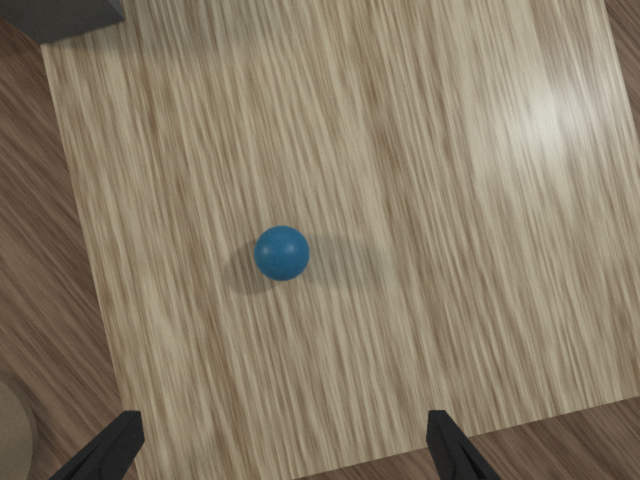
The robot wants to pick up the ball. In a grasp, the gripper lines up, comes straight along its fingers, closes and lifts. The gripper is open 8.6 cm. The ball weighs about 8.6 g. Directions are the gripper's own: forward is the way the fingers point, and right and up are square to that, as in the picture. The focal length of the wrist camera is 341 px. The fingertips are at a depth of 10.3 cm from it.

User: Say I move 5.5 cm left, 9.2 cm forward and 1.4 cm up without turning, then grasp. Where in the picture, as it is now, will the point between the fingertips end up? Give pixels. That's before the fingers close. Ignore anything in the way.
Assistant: (200, 277)

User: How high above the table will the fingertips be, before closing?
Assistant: 1.2 cm

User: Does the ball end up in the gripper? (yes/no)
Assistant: no
